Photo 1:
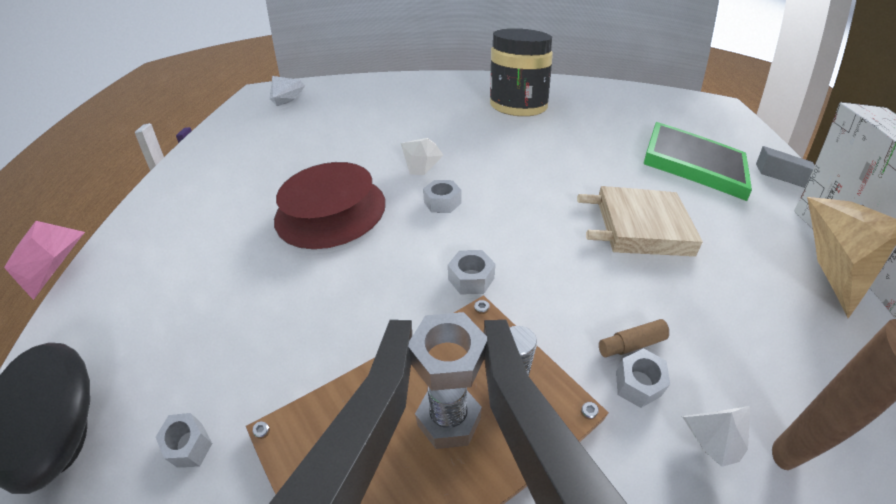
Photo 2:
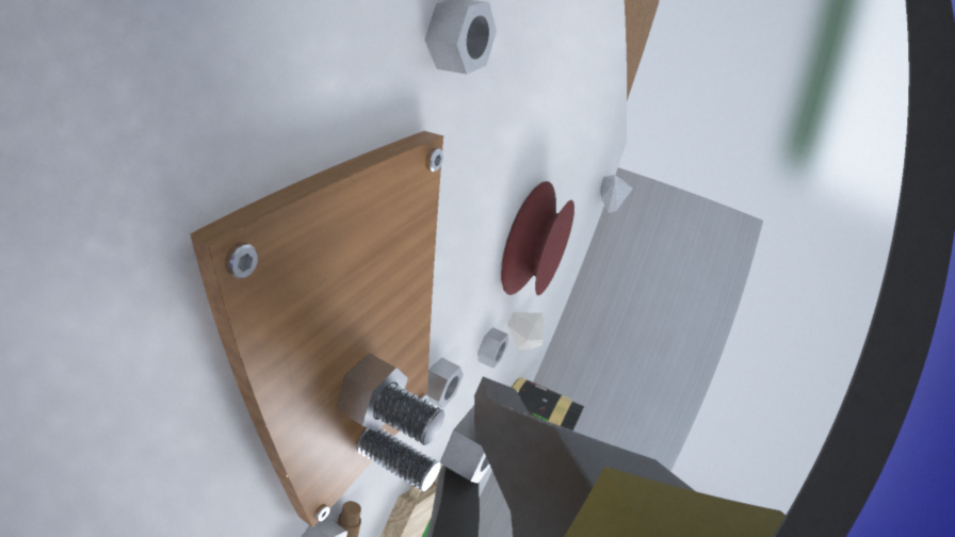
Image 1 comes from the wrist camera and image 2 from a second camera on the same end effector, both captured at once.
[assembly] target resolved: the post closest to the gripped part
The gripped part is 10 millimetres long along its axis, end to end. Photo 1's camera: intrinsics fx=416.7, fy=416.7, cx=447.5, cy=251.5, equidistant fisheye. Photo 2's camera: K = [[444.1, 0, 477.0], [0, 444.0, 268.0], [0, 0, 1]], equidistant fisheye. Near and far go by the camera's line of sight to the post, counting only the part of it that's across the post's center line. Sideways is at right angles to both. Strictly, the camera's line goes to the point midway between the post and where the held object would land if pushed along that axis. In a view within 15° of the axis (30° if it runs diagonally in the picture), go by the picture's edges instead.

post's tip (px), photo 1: [447, 386]
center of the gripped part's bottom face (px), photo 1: [447, 360]
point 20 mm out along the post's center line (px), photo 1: [445, 349]
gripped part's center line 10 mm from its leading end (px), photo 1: [447, 342]
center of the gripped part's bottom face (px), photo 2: [461, 435]
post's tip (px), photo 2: [434, 428]
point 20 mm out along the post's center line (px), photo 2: [498, 461]
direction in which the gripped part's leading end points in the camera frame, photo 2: [-0.85, -0.37, 0.37]
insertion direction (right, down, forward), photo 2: [-0.87, -0.35, 0.34]
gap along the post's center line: 7 mm
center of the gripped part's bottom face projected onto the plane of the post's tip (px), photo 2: [441, 425]
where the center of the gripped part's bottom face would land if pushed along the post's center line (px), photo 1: [448, 372]

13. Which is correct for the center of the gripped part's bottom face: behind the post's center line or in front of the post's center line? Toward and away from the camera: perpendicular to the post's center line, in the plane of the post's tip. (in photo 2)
behind

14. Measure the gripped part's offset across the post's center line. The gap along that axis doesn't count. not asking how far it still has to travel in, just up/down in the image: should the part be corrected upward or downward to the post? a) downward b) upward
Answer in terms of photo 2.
a

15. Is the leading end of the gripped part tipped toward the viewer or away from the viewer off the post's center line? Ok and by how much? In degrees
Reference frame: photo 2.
1 degree away

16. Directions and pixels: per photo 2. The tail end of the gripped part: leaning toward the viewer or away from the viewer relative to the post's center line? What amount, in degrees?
1 degree toward
